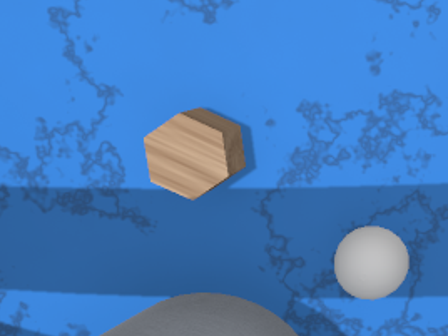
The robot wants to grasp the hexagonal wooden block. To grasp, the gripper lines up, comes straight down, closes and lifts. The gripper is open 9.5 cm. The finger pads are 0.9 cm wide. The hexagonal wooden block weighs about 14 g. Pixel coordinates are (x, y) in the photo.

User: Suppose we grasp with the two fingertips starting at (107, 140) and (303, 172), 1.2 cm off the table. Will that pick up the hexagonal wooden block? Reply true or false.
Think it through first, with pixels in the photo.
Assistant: Way in: clear.
The fingers overlap it by 0.7 cm from their tips.
Width at the pads: 3.9 cm
Once gripped, the pads press on it about 10° from head-on.
Weight: about 14 g
Center of mass: (196, 152), 0.0 cm horizontally from the middle of where it's gripped
The pads can hold that.
Answer: true
